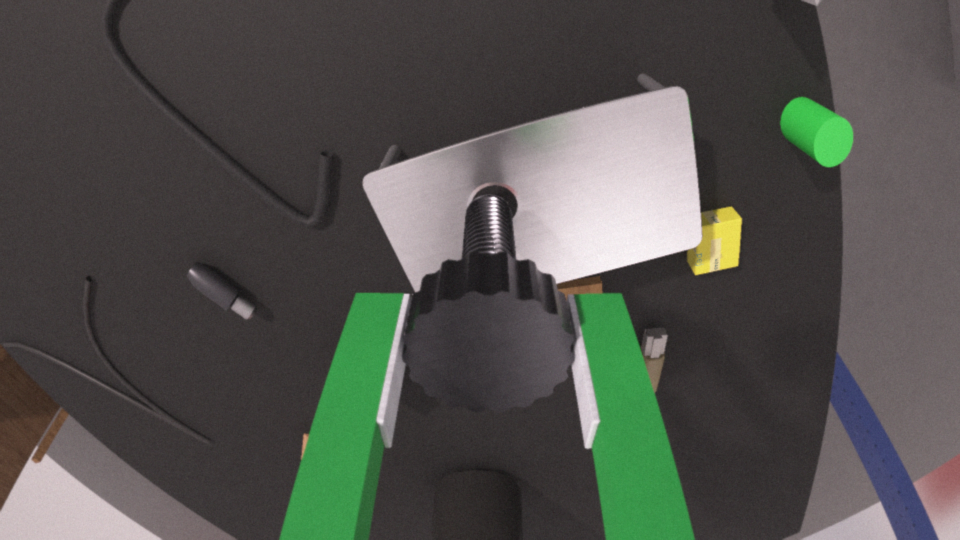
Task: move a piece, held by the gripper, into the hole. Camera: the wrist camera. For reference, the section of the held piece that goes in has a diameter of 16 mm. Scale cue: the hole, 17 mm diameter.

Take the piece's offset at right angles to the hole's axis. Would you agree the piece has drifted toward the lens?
Yes
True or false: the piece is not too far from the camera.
True
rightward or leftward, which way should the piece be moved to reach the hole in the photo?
rightward
